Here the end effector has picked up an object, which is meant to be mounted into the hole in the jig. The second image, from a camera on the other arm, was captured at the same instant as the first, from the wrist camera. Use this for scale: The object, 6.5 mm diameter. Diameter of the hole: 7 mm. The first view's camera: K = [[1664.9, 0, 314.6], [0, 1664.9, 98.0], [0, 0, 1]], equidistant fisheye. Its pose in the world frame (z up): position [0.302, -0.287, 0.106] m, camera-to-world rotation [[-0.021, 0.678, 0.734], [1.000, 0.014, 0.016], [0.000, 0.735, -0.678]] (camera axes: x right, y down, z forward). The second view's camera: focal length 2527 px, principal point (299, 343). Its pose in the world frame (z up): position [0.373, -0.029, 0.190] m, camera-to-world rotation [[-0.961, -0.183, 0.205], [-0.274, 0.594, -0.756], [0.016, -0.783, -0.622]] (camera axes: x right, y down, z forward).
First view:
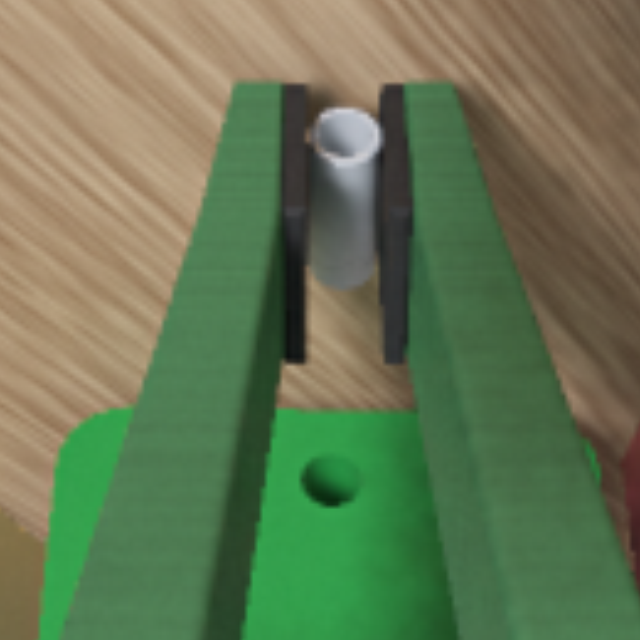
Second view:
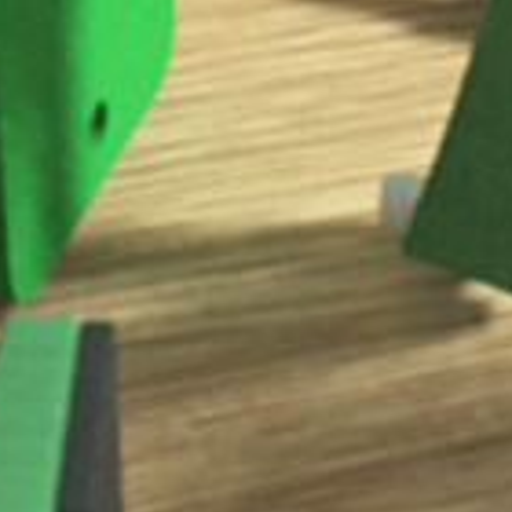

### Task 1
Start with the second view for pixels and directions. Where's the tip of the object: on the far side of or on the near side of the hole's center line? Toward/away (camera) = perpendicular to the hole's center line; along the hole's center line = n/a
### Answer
far side
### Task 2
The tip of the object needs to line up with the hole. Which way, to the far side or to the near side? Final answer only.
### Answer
near side
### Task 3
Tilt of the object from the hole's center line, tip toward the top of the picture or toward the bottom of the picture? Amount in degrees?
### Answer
down, 2°
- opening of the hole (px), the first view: (331, 480)
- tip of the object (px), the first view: (342, 261)
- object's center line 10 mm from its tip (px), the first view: (343, 199)
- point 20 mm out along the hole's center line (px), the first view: (336, 385)
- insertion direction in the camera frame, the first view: [-0.02, 0.68, 0.73]
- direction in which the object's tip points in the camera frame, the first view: [0.00, 0.65, 0.76]
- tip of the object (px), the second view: (383, 196)
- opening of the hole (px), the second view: (98, 126)
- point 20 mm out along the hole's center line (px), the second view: (249, 153)
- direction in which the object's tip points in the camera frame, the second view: [-0.97, -0.14, 0.21]
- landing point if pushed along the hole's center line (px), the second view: (99, 146)
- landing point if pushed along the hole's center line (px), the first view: (330, 457)
